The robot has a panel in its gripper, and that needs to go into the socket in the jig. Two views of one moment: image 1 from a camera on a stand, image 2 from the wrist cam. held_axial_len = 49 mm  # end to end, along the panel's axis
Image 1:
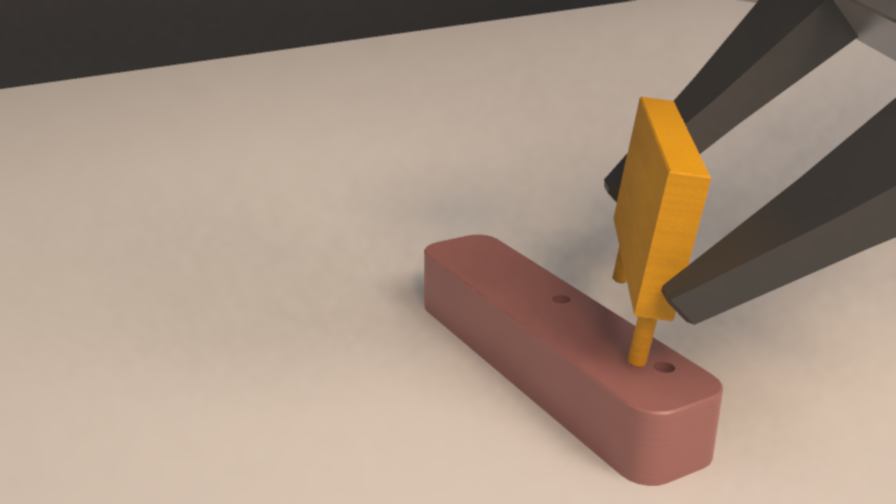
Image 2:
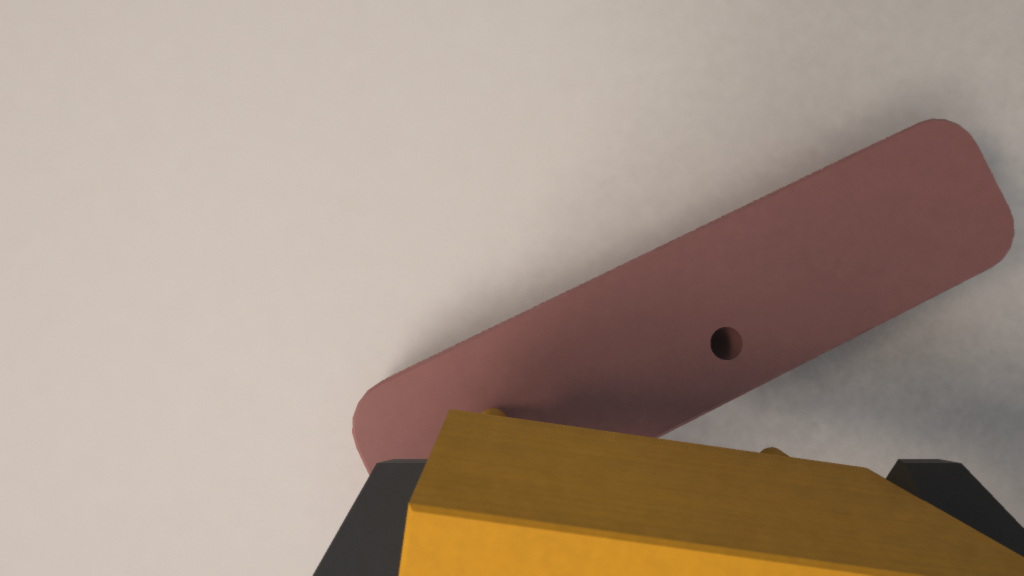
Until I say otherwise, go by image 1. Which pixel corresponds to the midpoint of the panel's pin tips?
(627, 318)
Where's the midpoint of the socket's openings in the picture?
(609, 330)
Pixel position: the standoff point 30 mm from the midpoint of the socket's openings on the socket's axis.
(619, 216)
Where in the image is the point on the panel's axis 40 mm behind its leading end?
(663, 169)
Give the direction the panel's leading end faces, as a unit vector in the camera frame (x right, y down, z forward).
[-0.11, 0.88, 0.46]
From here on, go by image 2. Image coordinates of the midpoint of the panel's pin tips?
(631, 441)
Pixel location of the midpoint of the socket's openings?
(606, 403)
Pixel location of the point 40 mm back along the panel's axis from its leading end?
(711, 559)
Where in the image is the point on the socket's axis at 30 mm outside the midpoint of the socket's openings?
(667, 431)
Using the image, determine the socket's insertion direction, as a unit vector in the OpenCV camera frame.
[-0.07, 0.07, 0.99]
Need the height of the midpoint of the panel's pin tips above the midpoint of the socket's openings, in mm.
1 mm
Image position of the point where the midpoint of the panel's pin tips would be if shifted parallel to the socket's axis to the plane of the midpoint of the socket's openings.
(628, 439)
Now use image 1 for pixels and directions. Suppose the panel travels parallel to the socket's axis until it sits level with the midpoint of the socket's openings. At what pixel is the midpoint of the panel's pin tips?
(626, 324)
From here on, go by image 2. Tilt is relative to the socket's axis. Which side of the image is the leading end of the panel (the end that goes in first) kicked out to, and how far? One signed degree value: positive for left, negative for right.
-4°
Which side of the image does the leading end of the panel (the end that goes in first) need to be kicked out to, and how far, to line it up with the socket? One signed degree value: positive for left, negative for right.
4°
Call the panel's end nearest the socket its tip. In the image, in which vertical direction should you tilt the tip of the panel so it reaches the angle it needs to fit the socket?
Down
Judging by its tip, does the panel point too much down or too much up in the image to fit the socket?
up
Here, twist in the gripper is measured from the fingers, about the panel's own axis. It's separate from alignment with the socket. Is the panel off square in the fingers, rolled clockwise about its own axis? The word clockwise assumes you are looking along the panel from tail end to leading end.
yes
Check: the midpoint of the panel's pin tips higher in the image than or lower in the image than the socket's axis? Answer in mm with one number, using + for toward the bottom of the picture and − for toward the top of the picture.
+5
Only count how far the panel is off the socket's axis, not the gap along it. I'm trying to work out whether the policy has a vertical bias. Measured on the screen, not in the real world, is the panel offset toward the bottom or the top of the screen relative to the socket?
Bottom
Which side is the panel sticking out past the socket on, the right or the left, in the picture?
right
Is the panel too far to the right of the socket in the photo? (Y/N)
Y
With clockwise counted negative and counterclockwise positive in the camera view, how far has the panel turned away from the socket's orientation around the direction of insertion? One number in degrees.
-34°
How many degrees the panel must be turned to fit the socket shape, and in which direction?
34° counterclockwise
